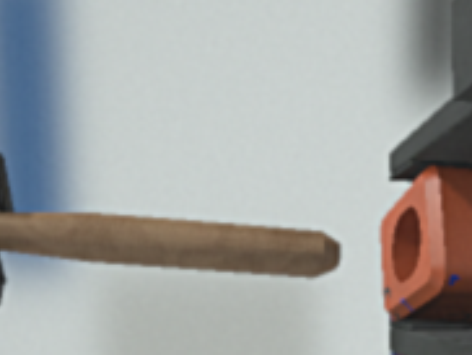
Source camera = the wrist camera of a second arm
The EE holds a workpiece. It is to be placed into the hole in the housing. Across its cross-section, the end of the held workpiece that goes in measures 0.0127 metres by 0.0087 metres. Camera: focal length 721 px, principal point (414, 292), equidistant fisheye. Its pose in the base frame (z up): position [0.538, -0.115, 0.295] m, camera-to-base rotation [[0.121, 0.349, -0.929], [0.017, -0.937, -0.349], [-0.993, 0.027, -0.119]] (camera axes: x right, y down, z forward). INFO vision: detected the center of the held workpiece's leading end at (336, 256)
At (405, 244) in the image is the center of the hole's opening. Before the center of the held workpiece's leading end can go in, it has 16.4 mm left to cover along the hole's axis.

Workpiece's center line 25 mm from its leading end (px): (215, 247)
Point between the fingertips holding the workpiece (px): (1, 232)
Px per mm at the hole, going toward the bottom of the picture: 4.6
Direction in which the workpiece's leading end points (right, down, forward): [0.94, 0.07, 0.33]
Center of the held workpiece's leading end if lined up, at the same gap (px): (332, 241)
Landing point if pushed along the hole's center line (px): (411, 259)
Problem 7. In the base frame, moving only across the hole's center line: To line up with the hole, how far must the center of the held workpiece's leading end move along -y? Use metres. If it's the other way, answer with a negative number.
-0.0017
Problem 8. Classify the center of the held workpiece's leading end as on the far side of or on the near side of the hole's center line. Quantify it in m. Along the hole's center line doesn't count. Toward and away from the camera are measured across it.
0.0045 m to the near side
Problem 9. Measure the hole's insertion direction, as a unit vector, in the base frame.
[-0.19, -0.12, -0.97]
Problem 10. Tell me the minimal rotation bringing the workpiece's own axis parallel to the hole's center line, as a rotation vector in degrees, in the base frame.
[2, 1, -1]
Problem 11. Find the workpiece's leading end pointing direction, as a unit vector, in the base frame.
[-0.17, -0.16, -0.97]
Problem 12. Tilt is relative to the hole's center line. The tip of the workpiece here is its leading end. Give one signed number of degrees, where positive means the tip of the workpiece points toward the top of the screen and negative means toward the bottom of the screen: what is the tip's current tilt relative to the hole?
-2
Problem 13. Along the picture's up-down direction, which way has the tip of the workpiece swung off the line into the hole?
Downward
